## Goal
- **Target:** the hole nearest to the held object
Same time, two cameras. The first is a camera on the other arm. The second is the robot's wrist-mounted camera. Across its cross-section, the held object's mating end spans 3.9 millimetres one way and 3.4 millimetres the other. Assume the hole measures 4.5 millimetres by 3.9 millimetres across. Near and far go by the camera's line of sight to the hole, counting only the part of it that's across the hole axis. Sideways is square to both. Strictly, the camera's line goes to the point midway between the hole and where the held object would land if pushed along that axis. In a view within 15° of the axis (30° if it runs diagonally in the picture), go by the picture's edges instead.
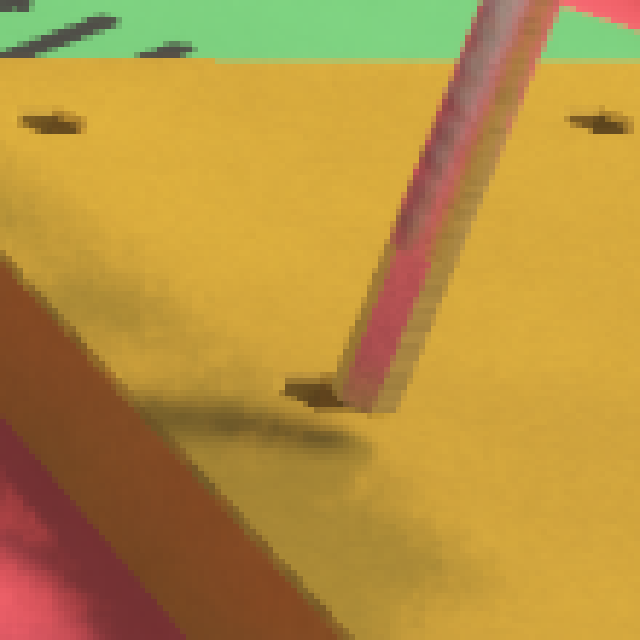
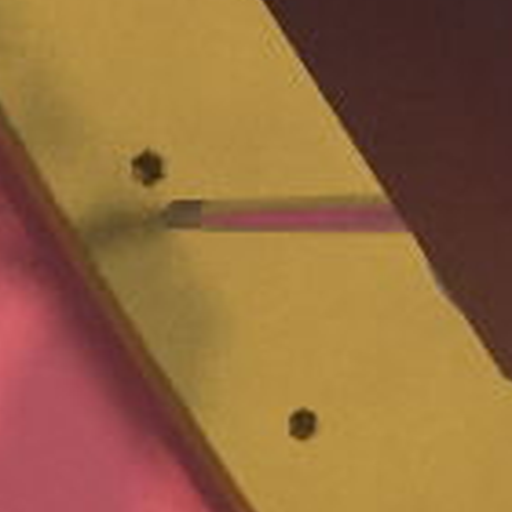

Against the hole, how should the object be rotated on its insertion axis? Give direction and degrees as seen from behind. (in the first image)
Clockwise 15°

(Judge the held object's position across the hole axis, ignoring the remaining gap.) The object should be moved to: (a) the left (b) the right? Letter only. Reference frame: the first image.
a

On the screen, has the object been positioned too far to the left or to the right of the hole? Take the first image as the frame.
It has been positioned too far to the right.
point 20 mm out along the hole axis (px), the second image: [213, 165]
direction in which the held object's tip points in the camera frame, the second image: [-0.70, -0.02, 0.72]

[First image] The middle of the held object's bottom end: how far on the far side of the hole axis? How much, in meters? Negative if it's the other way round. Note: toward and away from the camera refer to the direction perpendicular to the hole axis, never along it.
-0.0058
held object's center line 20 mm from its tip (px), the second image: [261, 215]
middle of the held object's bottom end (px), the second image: [174, 216]
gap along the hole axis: 0.0024 m
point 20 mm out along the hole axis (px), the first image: [398, 73]
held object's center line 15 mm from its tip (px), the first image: [455, 166]
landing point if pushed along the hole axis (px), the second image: [166, 215]
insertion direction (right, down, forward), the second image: [-0.61, -0.05, 0.79]
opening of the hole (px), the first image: [319, 390]
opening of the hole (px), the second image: [148, 169]
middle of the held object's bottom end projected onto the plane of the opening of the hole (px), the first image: [352, 439]
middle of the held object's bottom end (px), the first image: [362, 402]
